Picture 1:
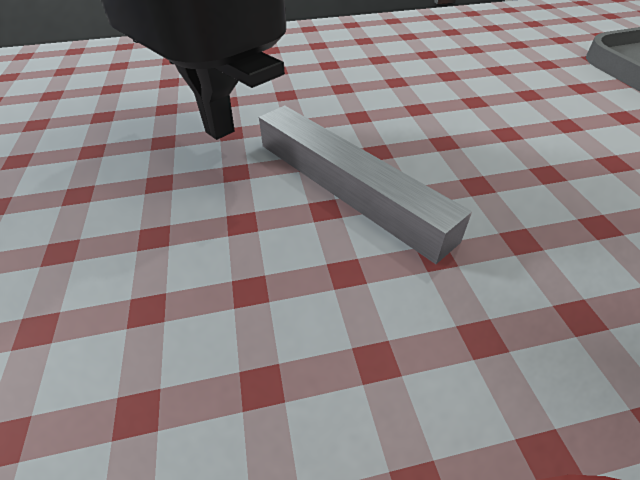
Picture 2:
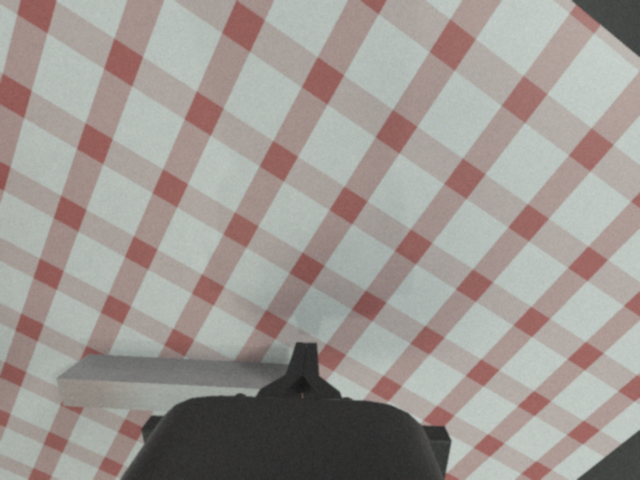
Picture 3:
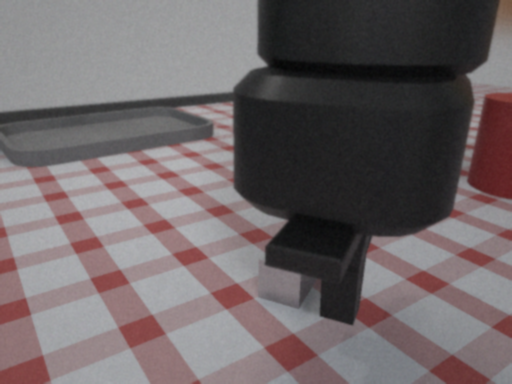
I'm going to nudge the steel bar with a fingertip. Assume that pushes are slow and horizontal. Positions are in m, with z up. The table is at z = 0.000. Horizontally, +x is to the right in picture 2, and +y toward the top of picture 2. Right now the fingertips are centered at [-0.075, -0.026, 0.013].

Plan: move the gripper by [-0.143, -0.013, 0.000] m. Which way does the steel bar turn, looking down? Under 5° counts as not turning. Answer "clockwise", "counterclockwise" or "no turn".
no turn
